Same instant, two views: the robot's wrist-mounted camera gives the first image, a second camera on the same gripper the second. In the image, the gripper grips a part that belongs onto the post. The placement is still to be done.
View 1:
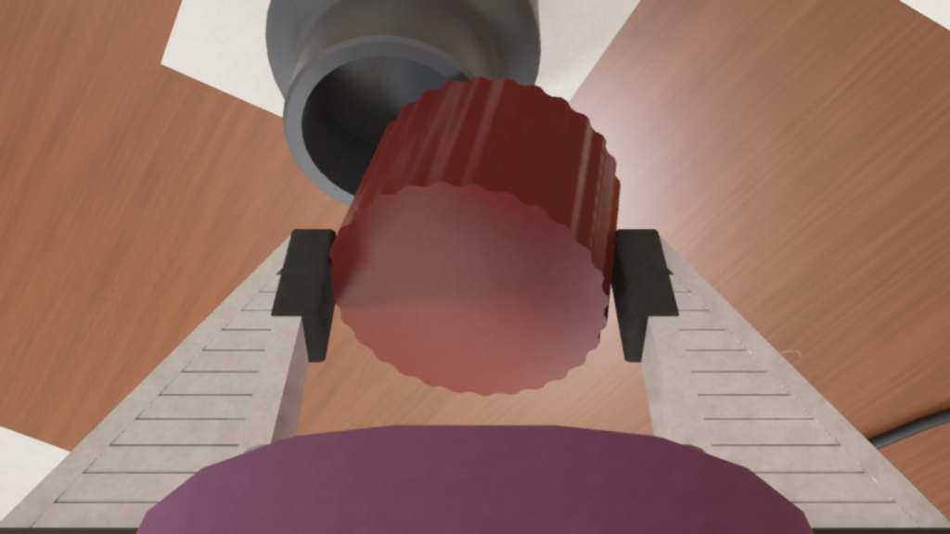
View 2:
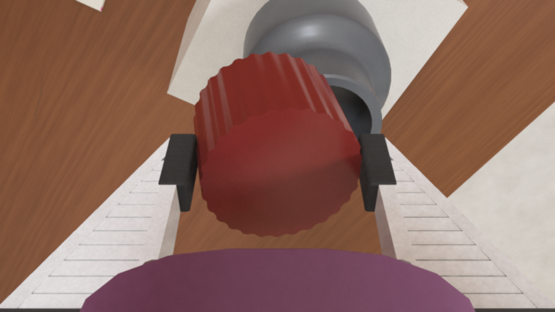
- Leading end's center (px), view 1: [496, 186]
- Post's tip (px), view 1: [389, 135]
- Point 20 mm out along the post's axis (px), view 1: [376, 214]
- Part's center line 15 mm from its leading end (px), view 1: [479, 245]
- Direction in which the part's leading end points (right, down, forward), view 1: [0.18, -0.64, 0.75]
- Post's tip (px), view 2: [324, 127]
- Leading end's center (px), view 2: [265, 116]
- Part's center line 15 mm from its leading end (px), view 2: [274, 148]
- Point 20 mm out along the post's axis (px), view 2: [331, 170]
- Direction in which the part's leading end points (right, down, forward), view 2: [-0.18, -0.60, 0.78]
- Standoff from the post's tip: 4.2 mm
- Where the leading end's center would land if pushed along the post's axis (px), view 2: [265, 108]
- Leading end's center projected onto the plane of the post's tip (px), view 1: [496, 171]
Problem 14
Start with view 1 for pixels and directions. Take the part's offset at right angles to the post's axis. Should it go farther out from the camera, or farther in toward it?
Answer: Farther in toward the camera, 5.0 mm.
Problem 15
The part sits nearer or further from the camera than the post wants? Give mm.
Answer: Further, 5.0 mm.
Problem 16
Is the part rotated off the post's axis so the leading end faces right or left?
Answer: Right
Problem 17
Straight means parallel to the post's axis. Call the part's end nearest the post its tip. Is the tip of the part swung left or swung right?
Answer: It's swung right.
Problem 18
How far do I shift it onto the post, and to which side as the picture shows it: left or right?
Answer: 17.5 mm to the left
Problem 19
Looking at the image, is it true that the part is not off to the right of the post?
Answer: No
